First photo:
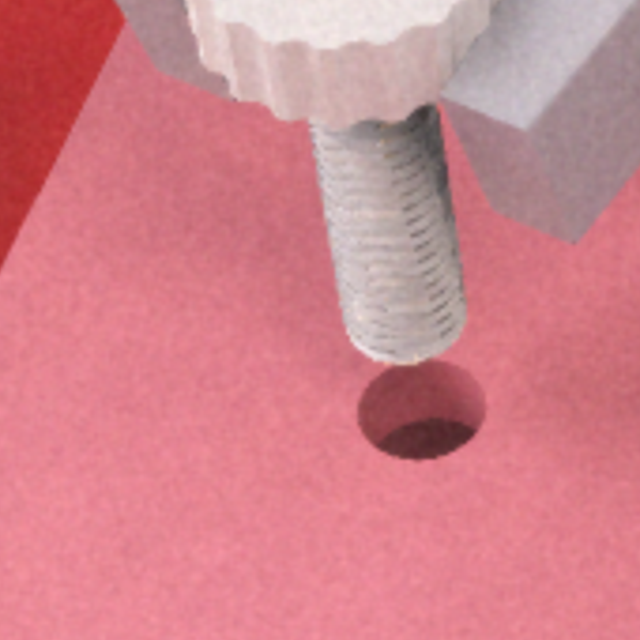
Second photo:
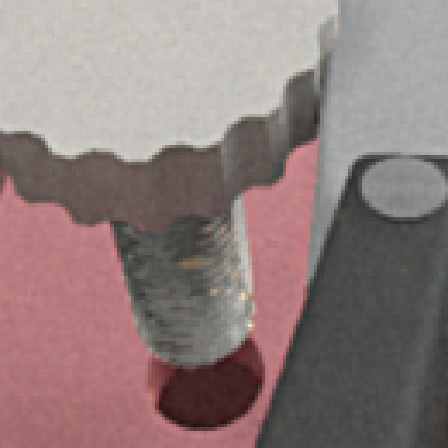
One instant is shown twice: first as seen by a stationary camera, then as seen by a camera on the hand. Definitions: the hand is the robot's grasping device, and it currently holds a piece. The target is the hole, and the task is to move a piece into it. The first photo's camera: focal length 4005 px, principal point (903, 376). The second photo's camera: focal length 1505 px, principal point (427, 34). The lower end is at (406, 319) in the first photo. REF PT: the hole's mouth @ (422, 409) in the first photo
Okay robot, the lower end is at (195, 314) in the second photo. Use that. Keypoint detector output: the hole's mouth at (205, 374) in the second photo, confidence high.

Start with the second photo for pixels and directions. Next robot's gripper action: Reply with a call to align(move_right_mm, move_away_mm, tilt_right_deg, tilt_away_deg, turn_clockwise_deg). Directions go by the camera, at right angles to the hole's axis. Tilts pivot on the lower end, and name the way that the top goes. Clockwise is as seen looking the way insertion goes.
align(-0.1, -0.2, 0, 0, 0)
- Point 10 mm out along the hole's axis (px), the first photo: (410, 331)
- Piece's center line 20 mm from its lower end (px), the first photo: (379, 151)
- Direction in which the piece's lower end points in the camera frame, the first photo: [0.01, 0.63, 0.78]
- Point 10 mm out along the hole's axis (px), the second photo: (196, 326)
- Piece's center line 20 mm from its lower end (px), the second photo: (173, 192)
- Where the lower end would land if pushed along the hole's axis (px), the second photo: (205, 371)
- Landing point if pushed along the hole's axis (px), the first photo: (420, 411)
